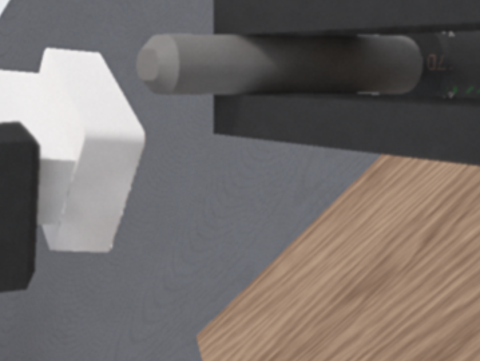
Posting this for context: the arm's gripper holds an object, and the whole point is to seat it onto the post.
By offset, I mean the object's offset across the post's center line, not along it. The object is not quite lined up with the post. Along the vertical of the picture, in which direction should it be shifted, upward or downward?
Upward
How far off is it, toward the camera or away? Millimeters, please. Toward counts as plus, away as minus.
-3.0 mm
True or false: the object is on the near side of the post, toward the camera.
False
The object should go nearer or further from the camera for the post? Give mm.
Nearer, 3.0 mm.
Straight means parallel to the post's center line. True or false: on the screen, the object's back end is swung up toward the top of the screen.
True
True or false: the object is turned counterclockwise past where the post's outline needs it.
False
